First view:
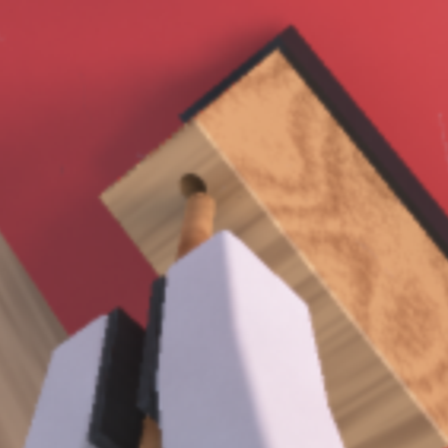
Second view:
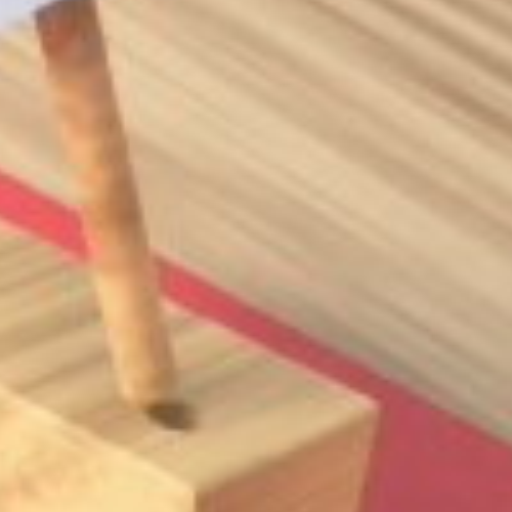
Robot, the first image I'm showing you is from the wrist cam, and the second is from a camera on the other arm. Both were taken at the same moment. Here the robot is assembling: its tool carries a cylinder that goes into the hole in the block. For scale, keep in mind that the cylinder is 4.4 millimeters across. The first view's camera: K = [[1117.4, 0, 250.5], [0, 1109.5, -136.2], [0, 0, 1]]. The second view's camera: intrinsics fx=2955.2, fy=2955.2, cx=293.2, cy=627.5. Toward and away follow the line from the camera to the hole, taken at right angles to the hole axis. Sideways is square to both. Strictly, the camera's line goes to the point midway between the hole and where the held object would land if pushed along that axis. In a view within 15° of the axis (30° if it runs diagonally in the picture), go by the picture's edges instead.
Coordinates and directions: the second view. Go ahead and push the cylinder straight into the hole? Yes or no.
No. Tilt the cylinder's tail end 20° right and 3° farther from the camera, pivoting on its tip. Shift the cylinder 2.1 mm right and 1.7 mm closer to the camera. Then guide it straight in.
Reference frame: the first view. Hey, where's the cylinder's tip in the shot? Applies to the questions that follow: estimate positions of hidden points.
[200, 204]
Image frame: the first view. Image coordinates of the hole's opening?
[192, 187]
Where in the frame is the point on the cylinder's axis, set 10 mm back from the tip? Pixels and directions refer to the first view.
[195, 238]
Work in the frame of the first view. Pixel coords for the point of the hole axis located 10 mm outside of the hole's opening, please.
[163, 215]
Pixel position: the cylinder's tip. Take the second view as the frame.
[152, 391]
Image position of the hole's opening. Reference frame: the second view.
[177, 416]
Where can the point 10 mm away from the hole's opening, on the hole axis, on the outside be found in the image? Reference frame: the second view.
[198, 295]
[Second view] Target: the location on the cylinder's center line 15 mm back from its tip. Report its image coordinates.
[110, 211]
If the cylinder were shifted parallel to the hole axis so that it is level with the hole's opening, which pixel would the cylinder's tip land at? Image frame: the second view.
[150, 400]
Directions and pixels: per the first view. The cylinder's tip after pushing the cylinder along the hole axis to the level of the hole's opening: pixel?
[202, 202]
